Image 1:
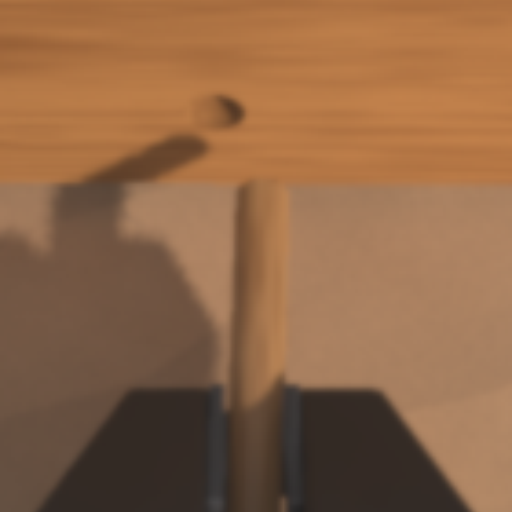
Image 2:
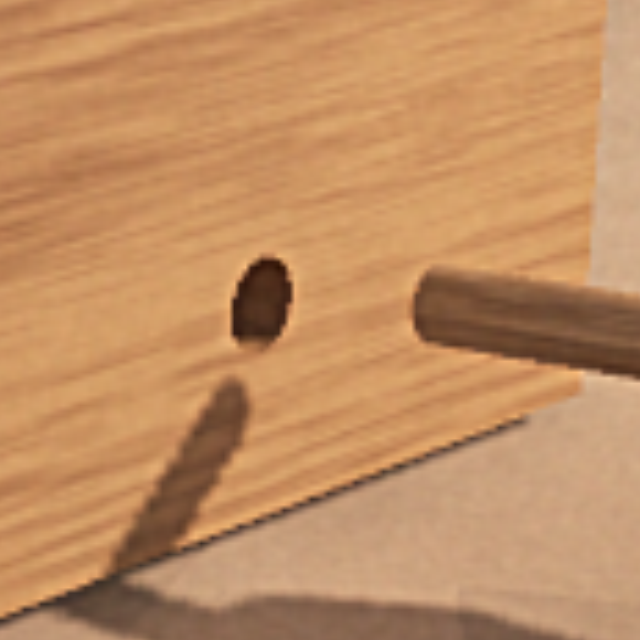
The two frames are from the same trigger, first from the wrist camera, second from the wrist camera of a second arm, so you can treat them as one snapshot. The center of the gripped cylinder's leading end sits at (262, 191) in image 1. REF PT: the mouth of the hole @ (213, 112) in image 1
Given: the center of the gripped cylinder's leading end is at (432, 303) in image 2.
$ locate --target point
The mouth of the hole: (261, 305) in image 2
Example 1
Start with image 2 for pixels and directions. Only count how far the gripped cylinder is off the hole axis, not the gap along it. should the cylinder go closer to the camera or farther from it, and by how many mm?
closer to the camera, 4.5 mm
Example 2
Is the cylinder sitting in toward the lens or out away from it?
out
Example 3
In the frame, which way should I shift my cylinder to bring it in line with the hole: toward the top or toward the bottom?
bottom
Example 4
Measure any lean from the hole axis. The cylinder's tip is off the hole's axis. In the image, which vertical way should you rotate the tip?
Up
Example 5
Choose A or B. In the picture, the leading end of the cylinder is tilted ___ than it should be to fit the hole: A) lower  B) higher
A
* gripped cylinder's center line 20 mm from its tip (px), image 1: (257, 376)
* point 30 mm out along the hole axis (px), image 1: (203, 389)
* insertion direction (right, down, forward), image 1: [0.02, -0.90, 0.44]
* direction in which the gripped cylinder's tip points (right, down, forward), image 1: [0.03, -0.87, 0.49]
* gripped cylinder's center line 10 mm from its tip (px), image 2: (566, 325)
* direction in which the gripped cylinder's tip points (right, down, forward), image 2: [-0.76, -0.17, 0.62]
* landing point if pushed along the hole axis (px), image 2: (309, 275)
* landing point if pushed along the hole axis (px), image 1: (264, 107)
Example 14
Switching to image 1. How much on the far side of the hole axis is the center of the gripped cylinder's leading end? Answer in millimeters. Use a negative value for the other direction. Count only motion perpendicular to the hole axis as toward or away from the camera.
-1.3
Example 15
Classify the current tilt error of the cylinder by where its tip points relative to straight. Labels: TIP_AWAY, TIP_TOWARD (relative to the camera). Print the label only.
TIP_AWAY
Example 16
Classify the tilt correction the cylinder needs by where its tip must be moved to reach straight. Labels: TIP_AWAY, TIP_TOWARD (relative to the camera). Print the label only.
TIP_TOWARD
